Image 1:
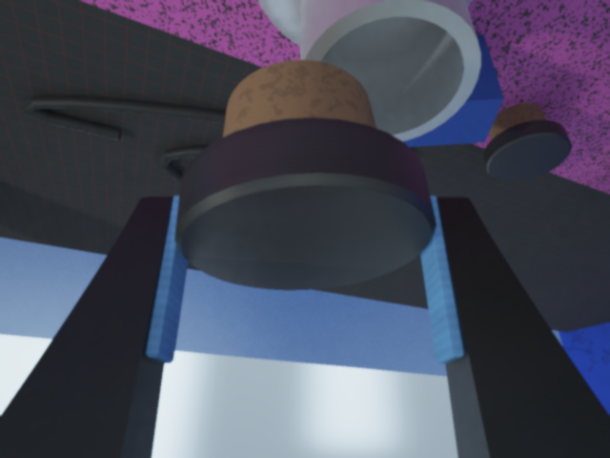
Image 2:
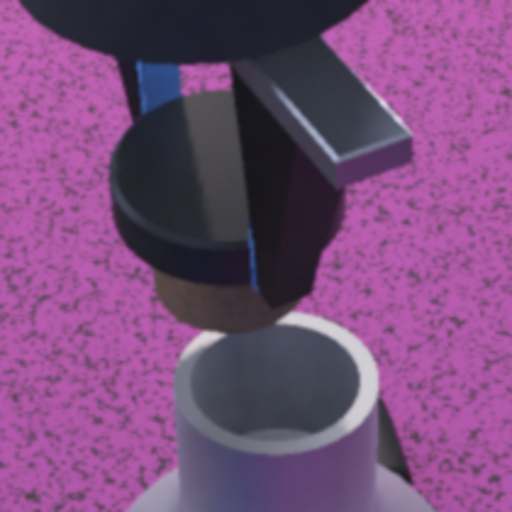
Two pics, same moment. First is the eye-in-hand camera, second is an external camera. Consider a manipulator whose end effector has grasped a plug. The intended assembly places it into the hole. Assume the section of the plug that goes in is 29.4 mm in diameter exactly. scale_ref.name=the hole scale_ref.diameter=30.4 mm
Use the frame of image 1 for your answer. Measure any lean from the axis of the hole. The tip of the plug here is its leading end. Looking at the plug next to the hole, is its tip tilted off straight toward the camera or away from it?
Its tip is tilted off toward the camera.

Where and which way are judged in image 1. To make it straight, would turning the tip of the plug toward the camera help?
No

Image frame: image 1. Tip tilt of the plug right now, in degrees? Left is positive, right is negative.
+4°

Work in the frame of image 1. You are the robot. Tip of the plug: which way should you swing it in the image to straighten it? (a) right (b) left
a

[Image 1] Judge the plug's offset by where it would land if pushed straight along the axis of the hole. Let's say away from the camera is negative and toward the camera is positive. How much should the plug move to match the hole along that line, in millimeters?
-3 mm

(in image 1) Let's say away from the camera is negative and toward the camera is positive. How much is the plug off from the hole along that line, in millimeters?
+3 mm

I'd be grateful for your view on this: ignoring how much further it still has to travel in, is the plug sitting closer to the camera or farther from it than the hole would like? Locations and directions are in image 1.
closer

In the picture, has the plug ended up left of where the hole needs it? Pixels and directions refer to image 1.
Yes

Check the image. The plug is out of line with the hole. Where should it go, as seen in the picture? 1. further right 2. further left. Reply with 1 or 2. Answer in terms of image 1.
1

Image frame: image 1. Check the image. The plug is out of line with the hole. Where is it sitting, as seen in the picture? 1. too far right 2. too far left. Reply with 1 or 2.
2
